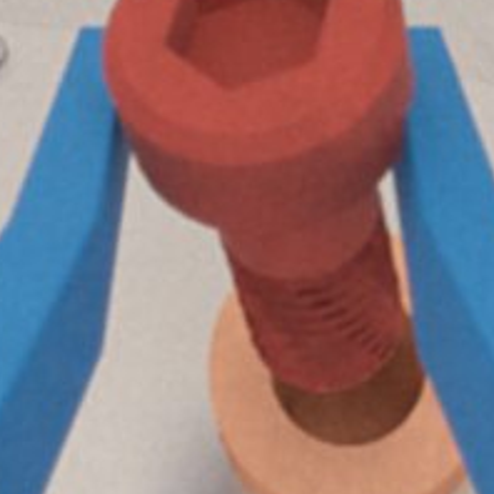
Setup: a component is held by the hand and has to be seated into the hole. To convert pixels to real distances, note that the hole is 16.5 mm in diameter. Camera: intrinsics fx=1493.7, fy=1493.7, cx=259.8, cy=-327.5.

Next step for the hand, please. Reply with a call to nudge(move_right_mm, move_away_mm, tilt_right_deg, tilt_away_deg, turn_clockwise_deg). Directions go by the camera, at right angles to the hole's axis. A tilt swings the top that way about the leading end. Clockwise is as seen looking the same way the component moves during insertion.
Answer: nudge(1.7, -1.5, 5, -6, 0)
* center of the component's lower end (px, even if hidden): x=326, y=316
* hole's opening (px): x=347, y=361
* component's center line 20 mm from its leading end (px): x=299, y=210
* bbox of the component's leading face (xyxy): [256, 249, 398, 388]
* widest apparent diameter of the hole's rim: 164 px
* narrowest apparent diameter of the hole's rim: 158 px
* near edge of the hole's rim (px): x=355, y=446
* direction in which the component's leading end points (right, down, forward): [0.16, 0.76, 0.63]
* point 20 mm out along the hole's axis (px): x=340, y=280
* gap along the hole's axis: 8.2 mm
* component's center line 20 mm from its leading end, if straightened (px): x=317, y=228
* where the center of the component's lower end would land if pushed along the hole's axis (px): x=329, y=348
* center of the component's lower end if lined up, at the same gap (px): x=344, y=330
